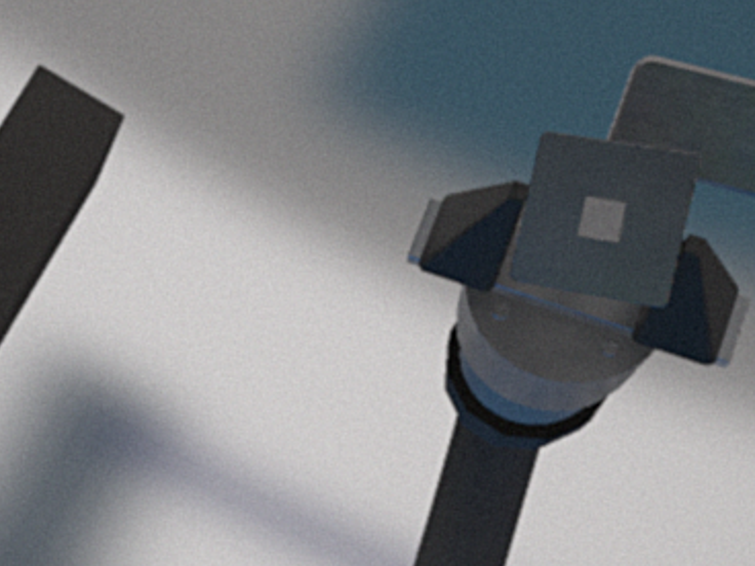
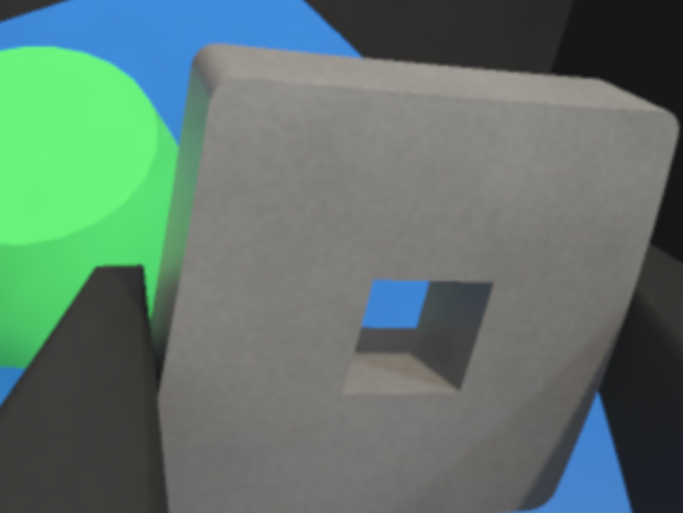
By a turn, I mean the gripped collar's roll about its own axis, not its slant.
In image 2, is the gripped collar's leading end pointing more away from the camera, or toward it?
away

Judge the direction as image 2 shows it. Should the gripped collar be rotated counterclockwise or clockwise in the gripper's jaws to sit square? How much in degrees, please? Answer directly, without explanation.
counterclockwise, 8°
